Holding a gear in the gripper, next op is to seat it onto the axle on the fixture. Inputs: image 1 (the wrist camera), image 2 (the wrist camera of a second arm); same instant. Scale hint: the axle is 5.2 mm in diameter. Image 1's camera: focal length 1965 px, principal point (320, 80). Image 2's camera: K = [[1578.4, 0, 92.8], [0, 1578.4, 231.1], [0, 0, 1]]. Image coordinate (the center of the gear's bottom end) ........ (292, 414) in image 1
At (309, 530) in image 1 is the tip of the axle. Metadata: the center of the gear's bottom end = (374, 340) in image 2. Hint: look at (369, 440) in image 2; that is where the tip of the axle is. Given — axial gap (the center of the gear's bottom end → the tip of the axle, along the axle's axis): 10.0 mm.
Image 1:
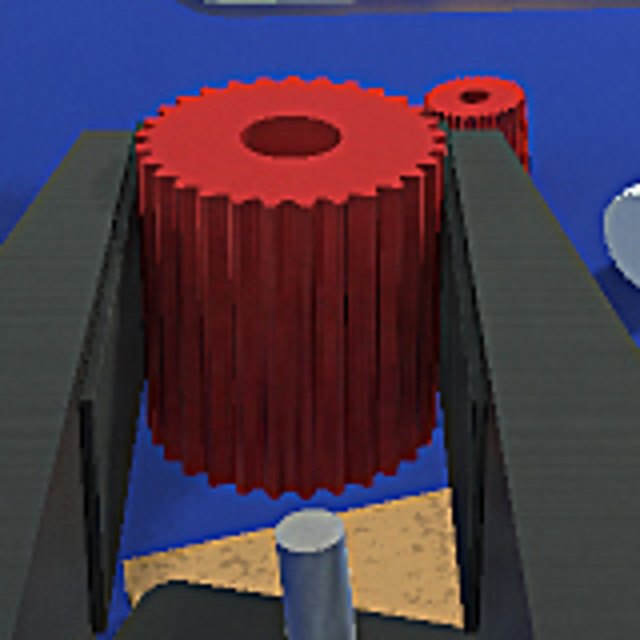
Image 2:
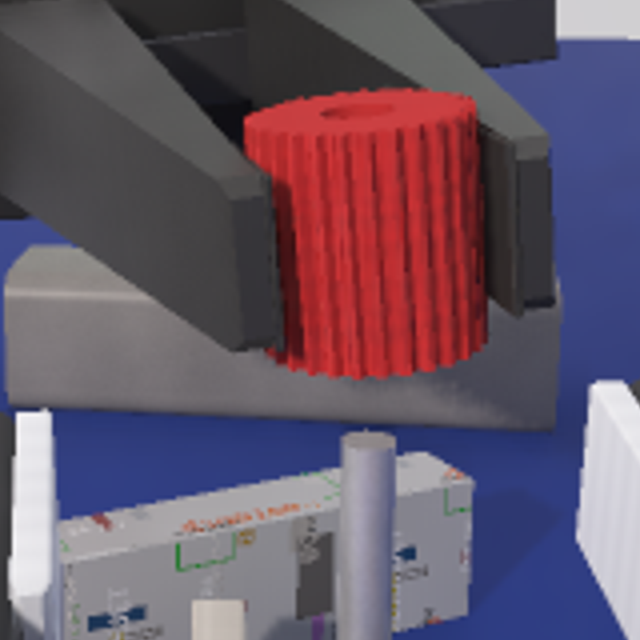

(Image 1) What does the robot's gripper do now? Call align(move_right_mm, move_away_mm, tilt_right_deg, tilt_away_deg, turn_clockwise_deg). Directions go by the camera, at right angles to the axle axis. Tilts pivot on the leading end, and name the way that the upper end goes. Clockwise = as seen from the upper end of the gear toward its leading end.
align(0.3, -0.1, -5, 1, 0)
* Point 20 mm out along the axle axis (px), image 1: (281, 291)
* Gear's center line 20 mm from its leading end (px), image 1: (290, 160)
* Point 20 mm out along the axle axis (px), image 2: (374, 235)
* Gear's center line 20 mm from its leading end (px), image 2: (359, 130)
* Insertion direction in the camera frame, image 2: [0.02, 0.97, 0.24]
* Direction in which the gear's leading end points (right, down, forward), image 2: [0.11, 0.96, 0.24]
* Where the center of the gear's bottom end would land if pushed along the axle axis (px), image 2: (372, 441)
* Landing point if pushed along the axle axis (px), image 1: (306, 529)
